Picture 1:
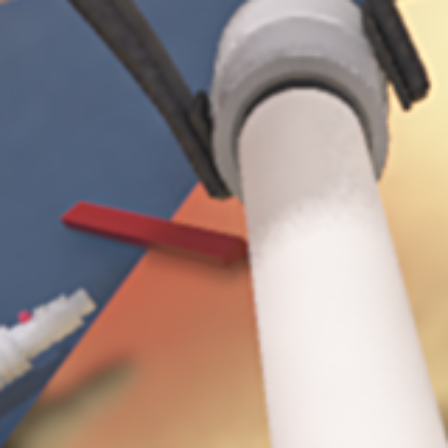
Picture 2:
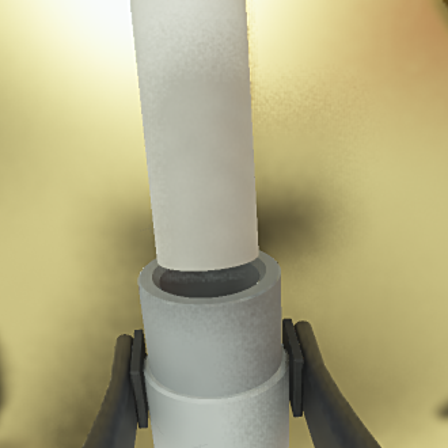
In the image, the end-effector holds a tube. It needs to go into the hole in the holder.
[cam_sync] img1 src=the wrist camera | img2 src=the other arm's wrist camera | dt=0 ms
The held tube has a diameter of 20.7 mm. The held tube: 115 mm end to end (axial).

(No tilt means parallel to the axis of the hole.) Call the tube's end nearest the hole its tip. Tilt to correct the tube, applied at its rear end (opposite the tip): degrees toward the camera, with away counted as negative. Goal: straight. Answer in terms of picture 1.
8.8°

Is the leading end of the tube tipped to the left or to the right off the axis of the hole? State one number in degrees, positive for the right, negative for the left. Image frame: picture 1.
-4.3

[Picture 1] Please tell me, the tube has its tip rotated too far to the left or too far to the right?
Too far to the left.
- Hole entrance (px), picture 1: x=301, y=143
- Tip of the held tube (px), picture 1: x=301, y=149
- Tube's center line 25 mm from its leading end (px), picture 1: x=316, y=226
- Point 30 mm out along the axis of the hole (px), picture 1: x=303, y=207
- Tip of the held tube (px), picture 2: x=207, y=257
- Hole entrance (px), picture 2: x=208, y=271
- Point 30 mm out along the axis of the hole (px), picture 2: x=197, y=122
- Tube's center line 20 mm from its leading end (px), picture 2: x=199, y=156
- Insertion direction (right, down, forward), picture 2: [0.08, 0.86, 0.50]
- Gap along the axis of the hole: 3.3 mm
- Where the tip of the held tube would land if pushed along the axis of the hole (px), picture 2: x=208, y=271
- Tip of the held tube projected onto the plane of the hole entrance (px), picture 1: x=301, y=142

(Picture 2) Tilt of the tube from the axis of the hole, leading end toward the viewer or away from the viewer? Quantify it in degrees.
Toward, 9.8°

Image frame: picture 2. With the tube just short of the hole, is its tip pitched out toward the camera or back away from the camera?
Out toward the camera
